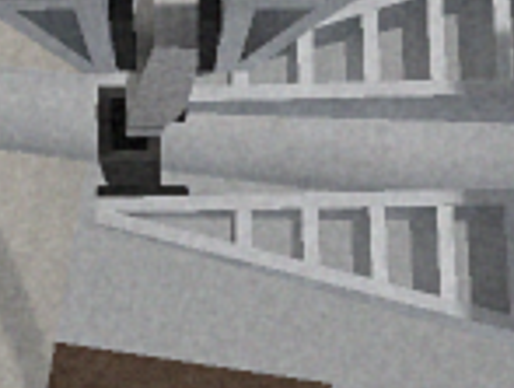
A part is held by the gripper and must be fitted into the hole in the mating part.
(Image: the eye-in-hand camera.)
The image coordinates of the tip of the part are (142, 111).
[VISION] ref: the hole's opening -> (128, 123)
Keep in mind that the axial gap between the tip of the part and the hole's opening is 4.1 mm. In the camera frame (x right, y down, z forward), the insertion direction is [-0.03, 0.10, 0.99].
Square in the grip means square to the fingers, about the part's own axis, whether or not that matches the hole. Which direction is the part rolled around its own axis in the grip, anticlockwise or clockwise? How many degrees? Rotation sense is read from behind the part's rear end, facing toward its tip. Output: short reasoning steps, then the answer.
Across its tip, its midline runs from (126, 110) to (159, 111)
Square in the fingers, that would run from (126, 110) to (159, 111)
So it's rolled about 0°
Answer: 0 deg
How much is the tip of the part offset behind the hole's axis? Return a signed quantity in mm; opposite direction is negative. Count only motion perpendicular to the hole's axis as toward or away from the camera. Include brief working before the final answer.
Tip at (142, 111), hole at (128, 123)
Gap along the axis ≈ 4.1 mm
Pushed straight in, it lands at (143, 118)
Its miss has a component of 2.8 px away from the viewer
Scale that way ≈ 6.04 px/mm
Offset = 2.8 / 6.04 = 0.5 mm
Answer: +0.5
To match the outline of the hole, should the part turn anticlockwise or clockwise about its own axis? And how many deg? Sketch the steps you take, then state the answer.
Across its tip, its midline runs from (126, 110) to (159, 111)
Matched to the hole, that would run from (126, 110) to (159, 111)
So it's rolled about 0°
Answer: 0 deg
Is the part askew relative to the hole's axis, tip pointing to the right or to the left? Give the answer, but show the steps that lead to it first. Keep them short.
Tip at (142, 111)
30 mm back along its center line: (167, 37)
If it were straight, that would be at (135, 38)
The difference has a component of 32.0 px to the right
At about 8.11 px/mm, that's 32.0 / 8.11 = 3.9 mm
Its rear end leans asin(3.9 / 30) = 7° that way, so its tip points to the left
Answer: left
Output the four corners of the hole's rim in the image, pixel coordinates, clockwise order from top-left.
(110, 97), (146, 97), (147, 149), (110, 149)
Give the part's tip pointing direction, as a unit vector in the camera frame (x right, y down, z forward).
[-0.16, 0.11, 0.98]
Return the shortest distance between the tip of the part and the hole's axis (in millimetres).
2.6 mm
